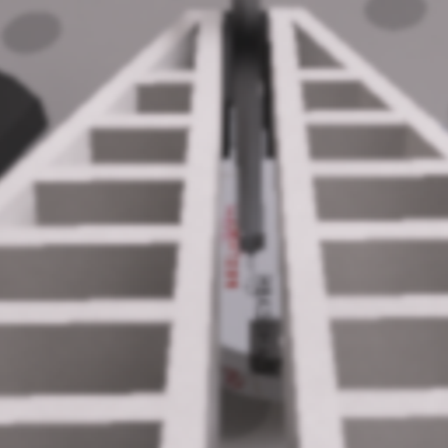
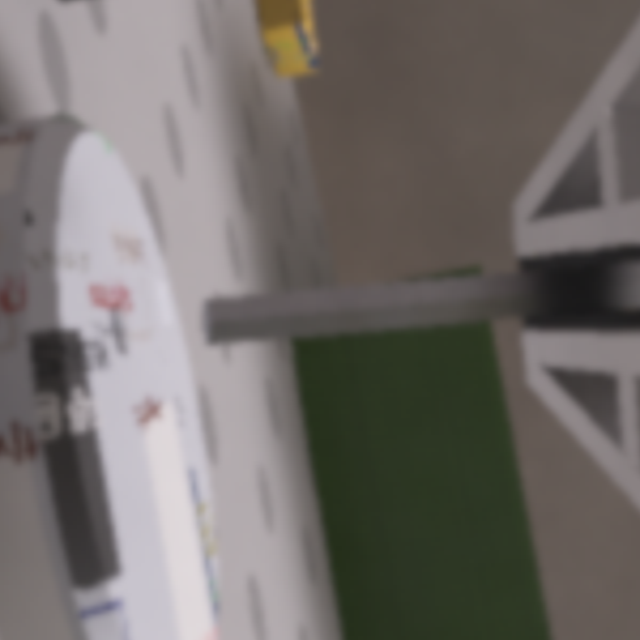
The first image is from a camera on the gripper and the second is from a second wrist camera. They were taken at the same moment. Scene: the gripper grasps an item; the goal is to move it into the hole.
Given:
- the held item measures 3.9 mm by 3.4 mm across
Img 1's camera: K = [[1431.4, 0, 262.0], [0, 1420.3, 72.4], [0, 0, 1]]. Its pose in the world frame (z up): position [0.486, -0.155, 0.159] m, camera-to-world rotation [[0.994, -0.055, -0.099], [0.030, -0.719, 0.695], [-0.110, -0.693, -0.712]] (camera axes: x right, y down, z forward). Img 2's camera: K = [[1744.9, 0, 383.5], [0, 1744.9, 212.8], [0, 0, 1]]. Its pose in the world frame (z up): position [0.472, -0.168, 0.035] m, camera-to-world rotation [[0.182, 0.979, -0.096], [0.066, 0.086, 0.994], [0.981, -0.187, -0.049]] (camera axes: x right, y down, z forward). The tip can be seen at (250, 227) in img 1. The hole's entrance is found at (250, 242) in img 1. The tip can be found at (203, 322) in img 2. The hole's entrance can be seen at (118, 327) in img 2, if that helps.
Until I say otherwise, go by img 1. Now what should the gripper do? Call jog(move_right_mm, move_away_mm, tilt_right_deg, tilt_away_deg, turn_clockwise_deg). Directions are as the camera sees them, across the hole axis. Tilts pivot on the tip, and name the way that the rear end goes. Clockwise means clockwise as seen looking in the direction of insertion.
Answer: jog(-0.4, 3.0, -7, -11, 2)
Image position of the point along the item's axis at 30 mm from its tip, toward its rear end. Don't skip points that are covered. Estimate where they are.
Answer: (246, 30)
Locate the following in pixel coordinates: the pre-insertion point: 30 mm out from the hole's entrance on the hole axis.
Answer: (220, 88)
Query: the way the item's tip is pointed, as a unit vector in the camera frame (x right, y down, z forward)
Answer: [0.01, 0.83, 0.55]
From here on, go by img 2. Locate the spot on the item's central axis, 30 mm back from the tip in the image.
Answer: (601, 287)
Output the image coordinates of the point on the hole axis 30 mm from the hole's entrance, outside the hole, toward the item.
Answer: (513, 252)
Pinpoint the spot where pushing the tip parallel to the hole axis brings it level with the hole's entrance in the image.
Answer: (112, 339)
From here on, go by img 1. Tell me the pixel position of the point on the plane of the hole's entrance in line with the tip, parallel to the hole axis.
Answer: (256, 259)
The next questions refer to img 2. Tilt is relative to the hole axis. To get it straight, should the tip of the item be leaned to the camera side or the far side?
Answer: Lean it 12° to the far side.
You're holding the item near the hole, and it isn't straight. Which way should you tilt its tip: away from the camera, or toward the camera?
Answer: away
